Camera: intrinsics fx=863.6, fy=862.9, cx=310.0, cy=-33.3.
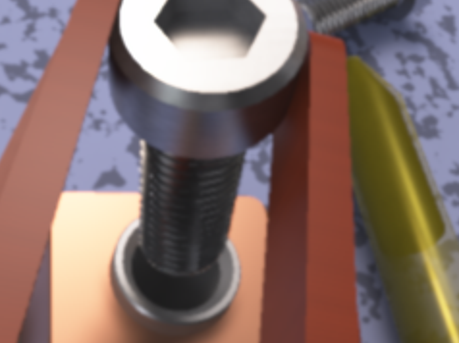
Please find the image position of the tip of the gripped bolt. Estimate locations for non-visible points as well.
(183, 233)
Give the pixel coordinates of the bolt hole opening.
(179, 262)
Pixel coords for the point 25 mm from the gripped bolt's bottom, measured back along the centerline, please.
(192, 161)
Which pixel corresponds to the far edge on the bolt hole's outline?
(194, 227)
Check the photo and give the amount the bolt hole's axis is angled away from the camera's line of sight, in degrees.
34.9
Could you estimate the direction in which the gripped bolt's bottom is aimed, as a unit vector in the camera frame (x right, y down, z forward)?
[-0.16, 0.67, 0.73]
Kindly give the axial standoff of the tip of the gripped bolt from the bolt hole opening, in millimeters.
9.8
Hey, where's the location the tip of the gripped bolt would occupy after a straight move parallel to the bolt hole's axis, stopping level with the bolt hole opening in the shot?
(169, 264)
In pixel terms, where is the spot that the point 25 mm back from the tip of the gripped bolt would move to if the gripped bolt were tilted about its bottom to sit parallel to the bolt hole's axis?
(223, 142)
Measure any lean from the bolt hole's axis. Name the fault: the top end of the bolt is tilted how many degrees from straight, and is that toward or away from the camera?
12.6 degrees toward the camera
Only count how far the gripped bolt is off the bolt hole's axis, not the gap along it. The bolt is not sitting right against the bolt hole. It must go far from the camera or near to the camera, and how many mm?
Far from the camera, by 1.2 mm.
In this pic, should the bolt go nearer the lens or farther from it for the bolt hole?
Farther
